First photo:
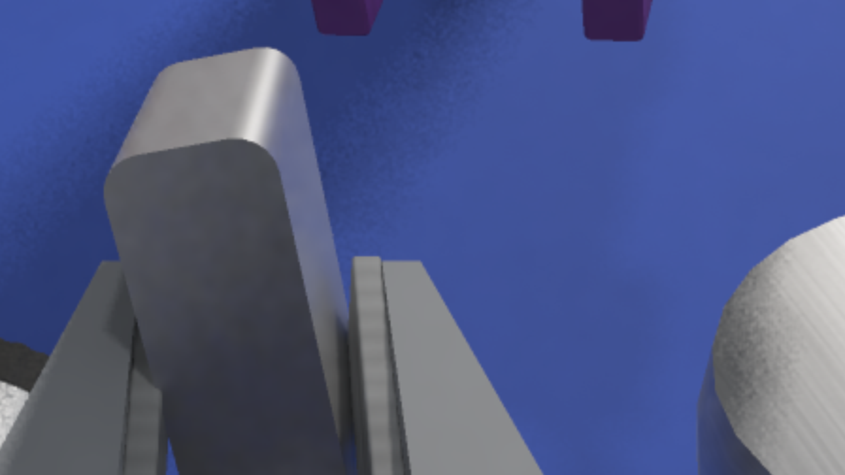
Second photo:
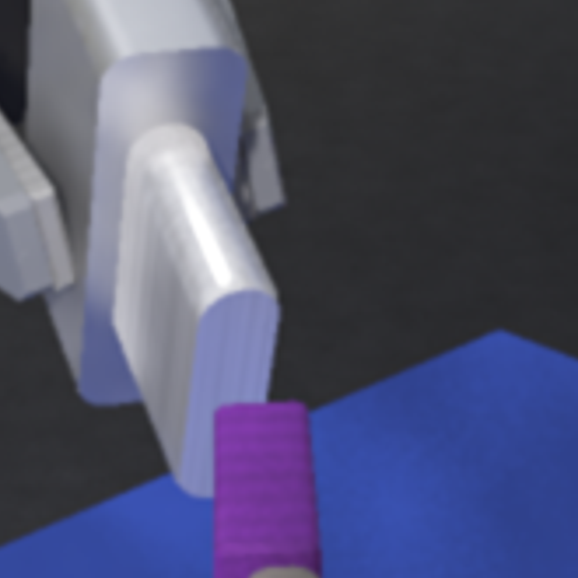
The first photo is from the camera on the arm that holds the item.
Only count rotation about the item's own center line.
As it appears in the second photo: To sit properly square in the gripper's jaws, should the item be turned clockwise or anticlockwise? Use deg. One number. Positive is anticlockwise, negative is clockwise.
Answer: 12

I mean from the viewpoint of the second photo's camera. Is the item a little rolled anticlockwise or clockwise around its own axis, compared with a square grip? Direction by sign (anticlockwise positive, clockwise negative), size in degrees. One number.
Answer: -12

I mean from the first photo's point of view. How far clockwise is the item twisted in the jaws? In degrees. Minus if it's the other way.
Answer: -12

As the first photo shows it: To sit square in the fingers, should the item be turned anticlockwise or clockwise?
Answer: Clockwise
